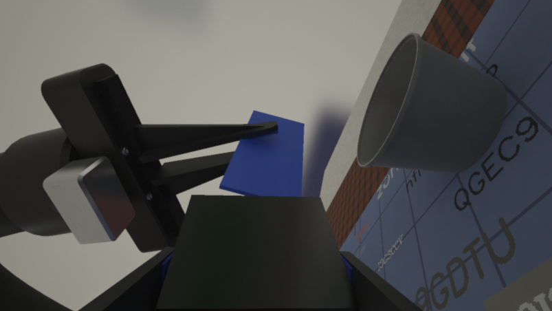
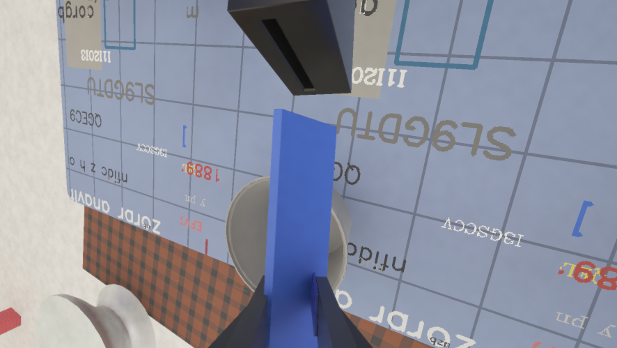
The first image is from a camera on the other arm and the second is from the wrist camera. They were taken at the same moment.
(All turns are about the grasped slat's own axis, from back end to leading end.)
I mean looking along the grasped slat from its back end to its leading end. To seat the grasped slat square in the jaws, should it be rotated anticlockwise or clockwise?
Clockwise
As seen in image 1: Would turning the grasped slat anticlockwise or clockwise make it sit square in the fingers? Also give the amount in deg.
27° anticlockwise
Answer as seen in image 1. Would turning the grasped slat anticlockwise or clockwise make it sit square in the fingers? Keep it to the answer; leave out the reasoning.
Anticlockwise
